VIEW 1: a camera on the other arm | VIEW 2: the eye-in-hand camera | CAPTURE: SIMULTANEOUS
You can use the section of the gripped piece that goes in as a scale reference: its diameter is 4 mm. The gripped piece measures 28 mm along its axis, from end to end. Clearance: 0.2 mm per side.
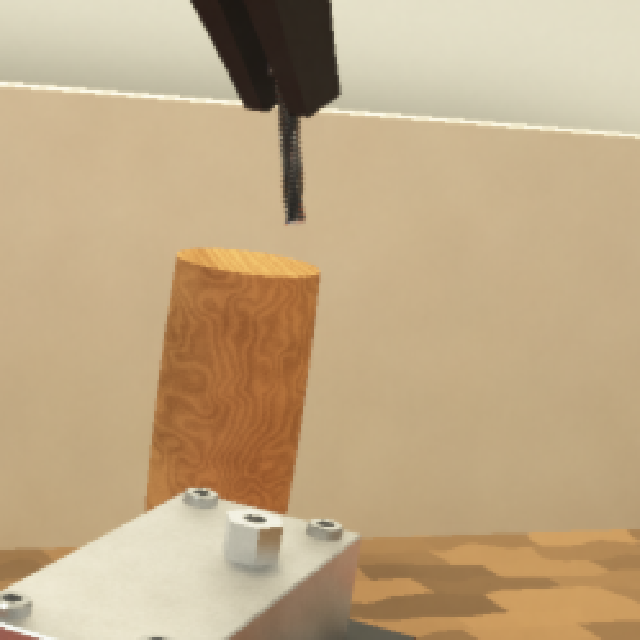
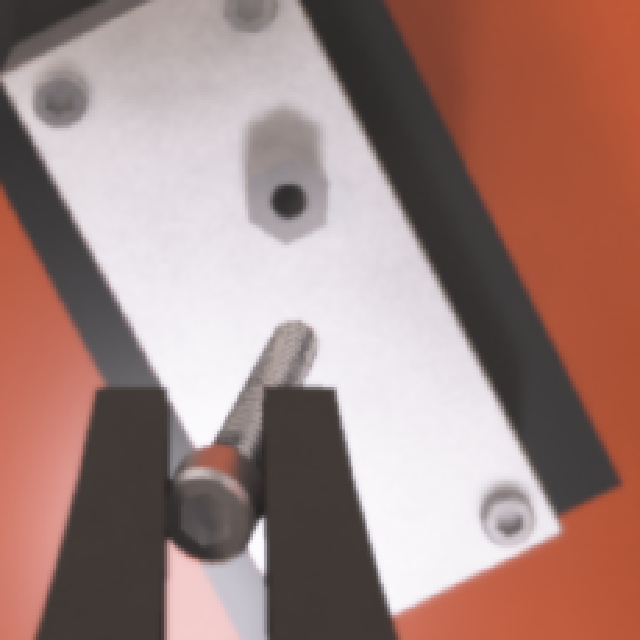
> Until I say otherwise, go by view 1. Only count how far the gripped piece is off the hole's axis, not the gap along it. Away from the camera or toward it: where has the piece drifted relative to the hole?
Away from it

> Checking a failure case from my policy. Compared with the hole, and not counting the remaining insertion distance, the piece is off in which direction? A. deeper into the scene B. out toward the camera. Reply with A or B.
A

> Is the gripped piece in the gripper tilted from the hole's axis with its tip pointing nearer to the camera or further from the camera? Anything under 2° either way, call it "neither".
nearer

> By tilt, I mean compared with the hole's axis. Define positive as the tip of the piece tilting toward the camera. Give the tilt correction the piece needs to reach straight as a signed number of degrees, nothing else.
-12

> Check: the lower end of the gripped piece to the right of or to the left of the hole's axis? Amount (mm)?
left, 0.3 mm

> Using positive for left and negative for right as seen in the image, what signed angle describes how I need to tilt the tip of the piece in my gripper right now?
12°

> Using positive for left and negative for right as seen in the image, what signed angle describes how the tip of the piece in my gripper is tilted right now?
-12°
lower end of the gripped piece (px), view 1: (295, 224)
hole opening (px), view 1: (255, 518)
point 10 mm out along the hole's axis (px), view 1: (262, 463)
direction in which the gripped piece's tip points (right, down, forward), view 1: [0.07, 0.99, 0.07]
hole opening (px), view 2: (289, 201)
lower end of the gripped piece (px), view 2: (295, 342)
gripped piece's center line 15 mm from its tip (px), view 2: (254, 423)
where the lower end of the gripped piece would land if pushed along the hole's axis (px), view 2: (254, 171)
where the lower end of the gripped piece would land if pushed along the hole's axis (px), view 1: (254, 509)
